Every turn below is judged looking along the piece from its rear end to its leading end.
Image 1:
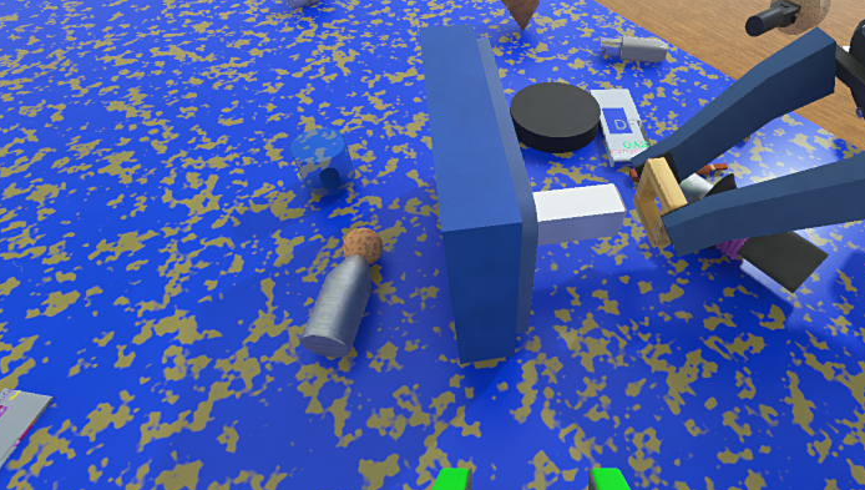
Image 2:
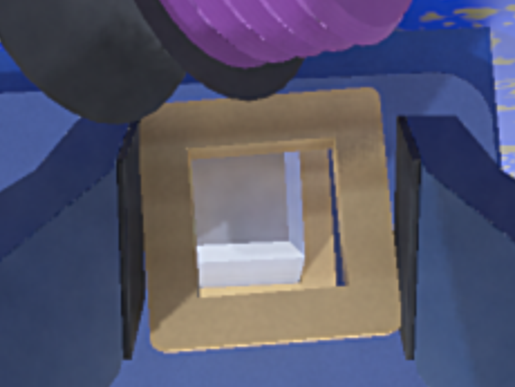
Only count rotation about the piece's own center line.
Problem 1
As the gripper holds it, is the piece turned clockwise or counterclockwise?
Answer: counterclockwise

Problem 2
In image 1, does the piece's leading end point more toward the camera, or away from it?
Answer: toward
